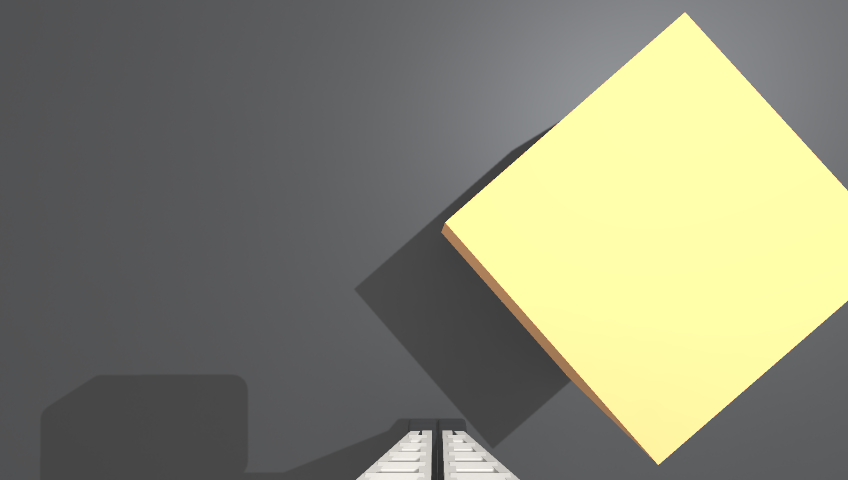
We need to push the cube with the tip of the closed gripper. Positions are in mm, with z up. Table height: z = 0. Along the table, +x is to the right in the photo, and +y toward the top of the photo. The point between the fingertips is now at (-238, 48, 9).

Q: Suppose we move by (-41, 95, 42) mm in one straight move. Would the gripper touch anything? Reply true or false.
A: false
